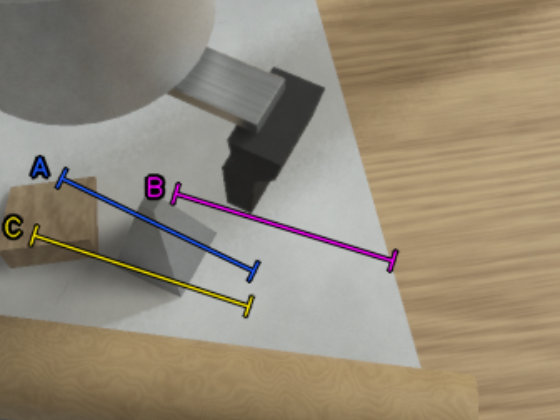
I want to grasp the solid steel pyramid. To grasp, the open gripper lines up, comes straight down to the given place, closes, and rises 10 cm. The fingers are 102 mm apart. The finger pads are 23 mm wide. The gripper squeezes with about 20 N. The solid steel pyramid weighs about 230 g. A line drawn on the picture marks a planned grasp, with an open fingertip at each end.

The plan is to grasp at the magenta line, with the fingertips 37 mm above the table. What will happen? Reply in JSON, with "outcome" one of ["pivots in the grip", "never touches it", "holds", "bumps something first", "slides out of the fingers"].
{"outcome": "bumps something first"}
